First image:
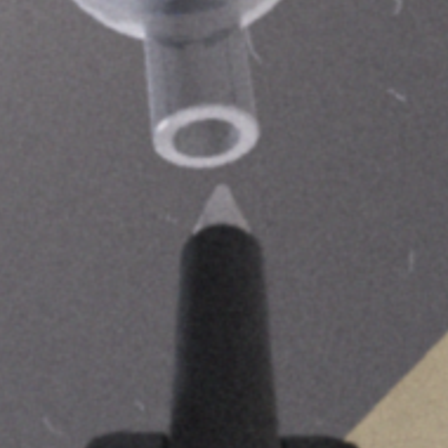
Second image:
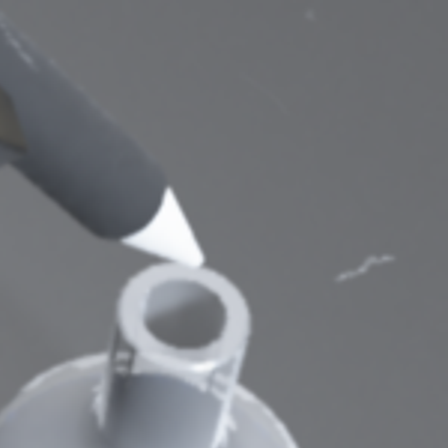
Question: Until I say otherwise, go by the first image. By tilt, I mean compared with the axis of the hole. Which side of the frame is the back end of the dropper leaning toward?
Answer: Left
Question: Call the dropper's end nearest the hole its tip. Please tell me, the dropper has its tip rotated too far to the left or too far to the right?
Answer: Too far to the right.
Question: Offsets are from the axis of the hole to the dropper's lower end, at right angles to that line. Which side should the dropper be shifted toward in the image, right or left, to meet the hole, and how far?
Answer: Left, 1.2 mm
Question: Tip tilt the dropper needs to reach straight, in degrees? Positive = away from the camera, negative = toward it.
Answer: -33°
